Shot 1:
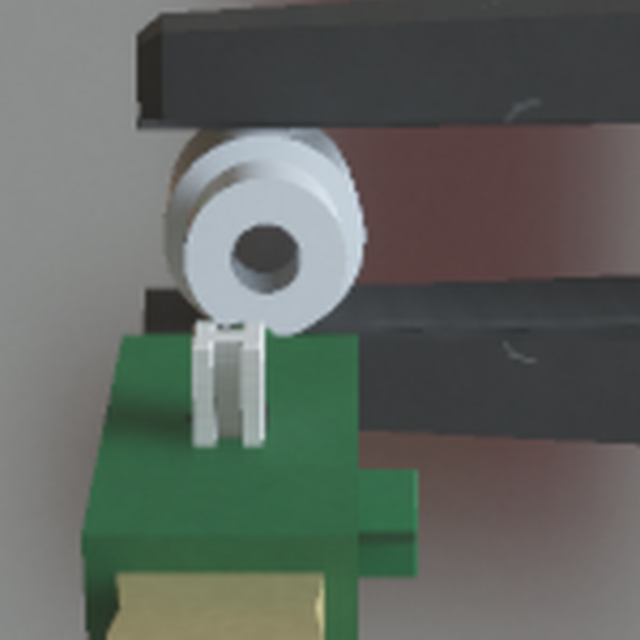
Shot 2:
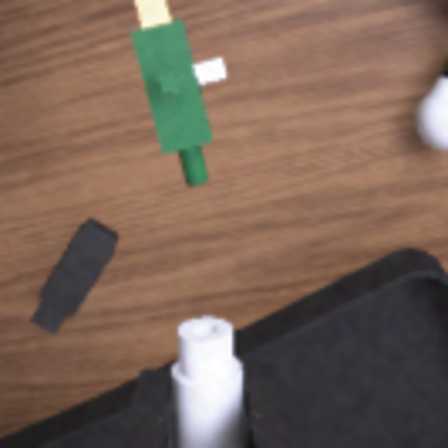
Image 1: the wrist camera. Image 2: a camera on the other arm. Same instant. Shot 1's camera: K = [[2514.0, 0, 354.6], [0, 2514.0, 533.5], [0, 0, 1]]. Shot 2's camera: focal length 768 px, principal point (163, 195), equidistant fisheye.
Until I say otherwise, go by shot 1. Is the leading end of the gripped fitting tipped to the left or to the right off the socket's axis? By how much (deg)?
Right, 3 degrees

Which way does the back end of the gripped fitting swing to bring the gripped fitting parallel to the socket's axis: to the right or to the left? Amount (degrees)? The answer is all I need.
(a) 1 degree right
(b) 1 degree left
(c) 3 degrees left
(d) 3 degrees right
d

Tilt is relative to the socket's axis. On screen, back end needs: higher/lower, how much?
Higher, 11°
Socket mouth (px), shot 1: (265, 259)
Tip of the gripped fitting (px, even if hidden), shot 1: (247, 355)
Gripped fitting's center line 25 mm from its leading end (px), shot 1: (225, 595)
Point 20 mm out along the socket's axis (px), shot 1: (271, 325)
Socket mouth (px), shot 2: (205, 329)
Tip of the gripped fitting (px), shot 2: (198, 182)
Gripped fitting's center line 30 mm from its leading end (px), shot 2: (153, 9)
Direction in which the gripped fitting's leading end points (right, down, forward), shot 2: [0.25, 0.94, 0.21]
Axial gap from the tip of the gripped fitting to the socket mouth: 26.8 mm
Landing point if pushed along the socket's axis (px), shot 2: (204, 326)
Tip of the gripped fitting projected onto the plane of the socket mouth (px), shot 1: (243, 262)

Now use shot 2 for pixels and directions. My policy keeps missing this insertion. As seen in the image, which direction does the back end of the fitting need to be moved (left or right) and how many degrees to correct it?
Right, 11 degrees

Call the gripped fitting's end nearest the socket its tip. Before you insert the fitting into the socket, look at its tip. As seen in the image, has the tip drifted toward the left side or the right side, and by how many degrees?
The right side, 11 degrees
